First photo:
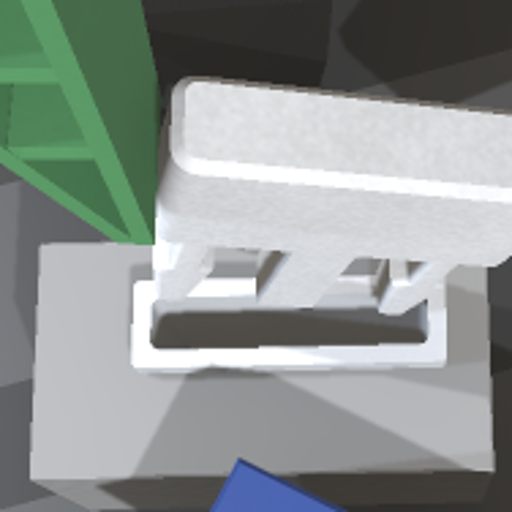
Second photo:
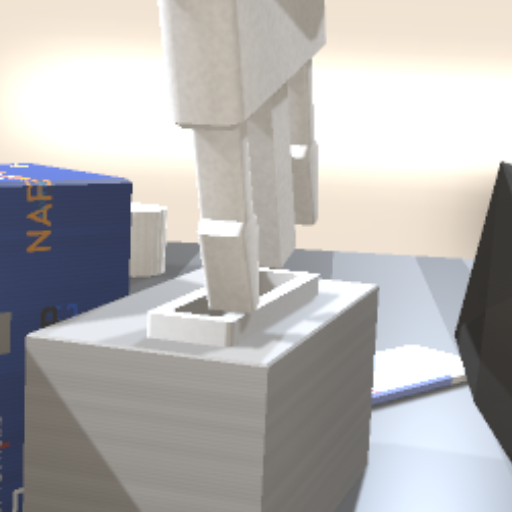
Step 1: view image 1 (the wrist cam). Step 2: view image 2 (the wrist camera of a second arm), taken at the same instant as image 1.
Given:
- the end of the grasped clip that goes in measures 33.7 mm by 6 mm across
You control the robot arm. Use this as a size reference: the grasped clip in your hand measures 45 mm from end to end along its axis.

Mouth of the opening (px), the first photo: (289, 320)
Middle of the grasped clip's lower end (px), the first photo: (283, 283)
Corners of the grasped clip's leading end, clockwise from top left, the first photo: (157, 250), (402, 268), (403, 314), (156, 299)
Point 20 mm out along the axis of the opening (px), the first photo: (271, 271)
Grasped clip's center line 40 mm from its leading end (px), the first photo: (374, 160)
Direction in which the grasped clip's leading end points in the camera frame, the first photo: [-0.28, 0.21, 0.94]
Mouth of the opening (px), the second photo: (243, 291)
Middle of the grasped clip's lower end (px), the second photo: (268, 258)
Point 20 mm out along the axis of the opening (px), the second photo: (249, 145)
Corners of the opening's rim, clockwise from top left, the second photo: (169, 311), (260, 270), (302, 274), (220, 317)
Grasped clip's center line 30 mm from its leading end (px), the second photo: (253, 41)
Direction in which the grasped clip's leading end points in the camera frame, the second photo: [0.05, 0.91, 0.42]
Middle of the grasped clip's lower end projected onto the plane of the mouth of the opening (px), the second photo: (266, 293)
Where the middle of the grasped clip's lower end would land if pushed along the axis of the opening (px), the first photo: (287, 295)
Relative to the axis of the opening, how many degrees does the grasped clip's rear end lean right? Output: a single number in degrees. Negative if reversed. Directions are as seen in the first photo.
+17
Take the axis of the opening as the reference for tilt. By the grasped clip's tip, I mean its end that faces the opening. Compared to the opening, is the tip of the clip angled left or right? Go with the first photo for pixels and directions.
Left.
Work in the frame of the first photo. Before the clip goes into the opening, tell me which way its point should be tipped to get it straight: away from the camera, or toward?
Toward
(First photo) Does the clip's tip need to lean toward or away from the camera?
It needs to lean toward the camera.
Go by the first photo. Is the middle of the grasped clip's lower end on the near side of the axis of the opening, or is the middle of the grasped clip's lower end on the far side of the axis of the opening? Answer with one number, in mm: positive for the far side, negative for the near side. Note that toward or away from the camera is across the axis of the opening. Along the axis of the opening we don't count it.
+3.2
